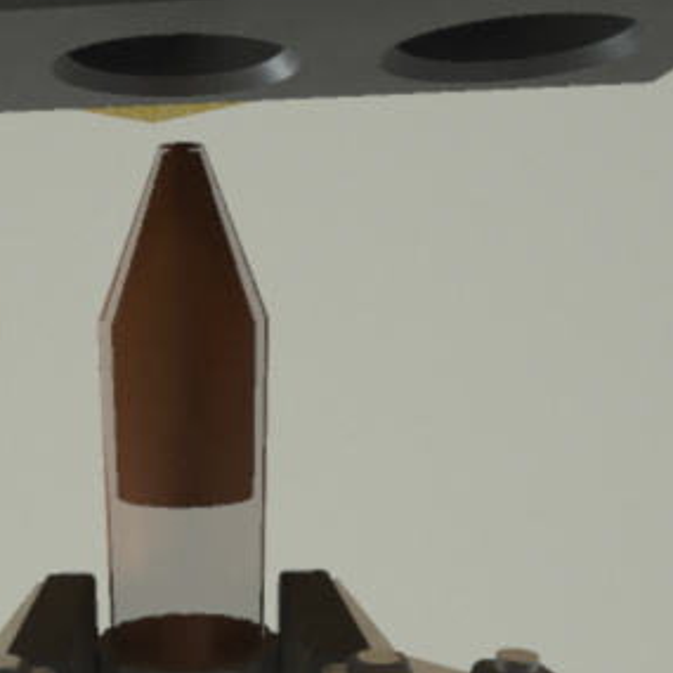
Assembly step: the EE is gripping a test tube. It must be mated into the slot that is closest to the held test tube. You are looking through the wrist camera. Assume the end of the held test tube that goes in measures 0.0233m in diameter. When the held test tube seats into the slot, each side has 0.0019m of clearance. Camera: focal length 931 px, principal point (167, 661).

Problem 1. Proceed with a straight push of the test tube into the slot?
Yes. It's lined up and straight, so push it straight in.
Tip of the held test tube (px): (181, 145)
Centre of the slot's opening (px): (175, 69)
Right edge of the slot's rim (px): (284, 66)
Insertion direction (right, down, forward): [-0.02, -0.94, -0.35]
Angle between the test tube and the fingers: 90°
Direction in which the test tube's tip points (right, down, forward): [-0.02, -0.94, -0.35]
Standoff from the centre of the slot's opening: 8.5 mm
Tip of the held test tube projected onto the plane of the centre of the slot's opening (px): (180, 69)
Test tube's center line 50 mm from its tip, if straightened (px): (185, 529)
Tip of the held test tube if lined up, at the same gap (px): (176, 145)
